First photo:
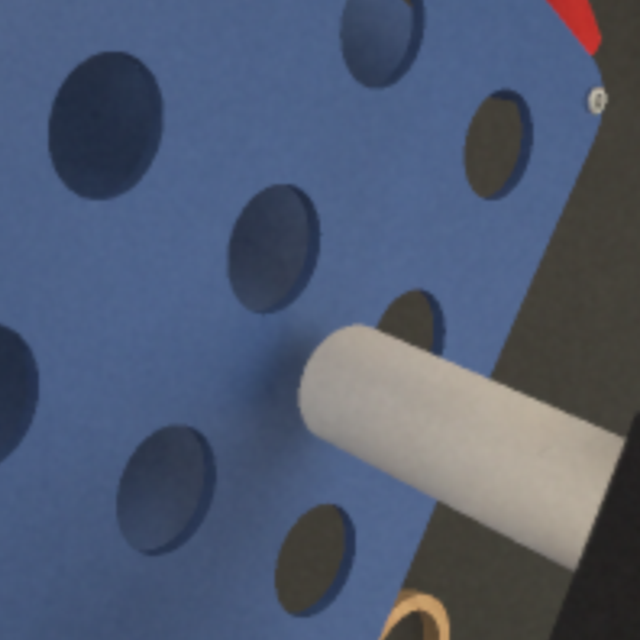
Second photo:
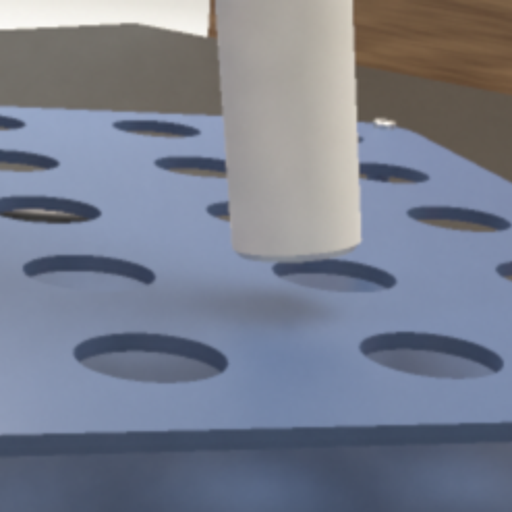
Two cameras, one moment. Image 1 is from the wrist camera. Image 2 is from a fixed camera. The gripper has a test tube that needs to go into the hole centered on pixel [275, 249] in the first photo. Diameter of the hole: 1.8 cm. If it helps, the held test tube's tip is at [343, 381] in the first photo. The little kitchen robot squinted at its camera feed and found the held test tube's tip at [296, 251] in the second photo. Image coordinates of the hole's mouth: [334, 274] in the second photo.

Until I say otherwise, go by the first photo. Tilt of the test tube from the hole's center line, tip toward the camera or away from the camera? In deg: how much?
Away, 8°
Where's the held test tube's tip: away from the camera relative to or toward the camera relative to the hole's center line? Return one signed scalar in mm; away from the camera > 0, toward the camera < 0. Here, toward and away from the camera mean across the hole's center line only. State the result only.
+13
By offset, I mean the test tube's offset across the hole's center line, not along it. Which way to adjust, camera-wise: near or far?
Near.
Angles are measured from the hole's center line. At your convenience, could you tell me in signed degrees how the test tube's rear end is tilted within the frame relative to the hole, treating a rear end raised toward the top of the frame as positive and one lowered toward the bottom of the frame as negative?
-6°
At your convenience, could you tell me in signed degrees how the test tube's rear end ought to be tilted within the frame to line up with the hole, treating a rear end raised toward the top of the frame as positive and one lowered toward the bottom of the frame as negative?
+6°
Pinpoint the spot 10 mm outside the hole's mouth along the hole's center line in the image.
[328, 262]
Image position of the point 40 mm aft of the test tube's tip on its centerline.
[546, 479]
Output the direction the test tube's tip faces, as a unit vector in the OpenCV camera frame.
[-0.75, -0.35, 0.56]
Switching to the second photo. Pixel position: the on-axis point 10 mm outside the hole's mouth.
[342, 205]
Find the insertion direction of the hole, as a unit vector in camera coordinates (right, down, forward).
[-0.10, 0.91, 0.40]
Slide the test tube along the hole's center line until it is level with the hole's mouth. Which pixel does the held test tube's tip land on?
[291, 306]
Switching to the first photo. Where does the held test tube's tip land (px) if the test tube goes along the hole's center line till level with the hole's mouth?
[304, 369]
